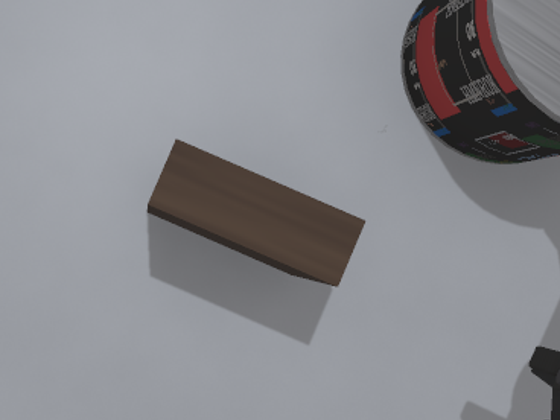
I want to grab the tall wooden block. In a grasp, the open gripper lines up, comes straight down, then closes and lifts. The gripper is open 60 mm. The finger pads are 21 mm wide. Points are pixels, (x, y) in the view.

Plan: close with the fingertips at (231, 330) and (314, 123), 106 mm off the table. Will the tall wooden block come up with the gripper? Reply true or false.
false
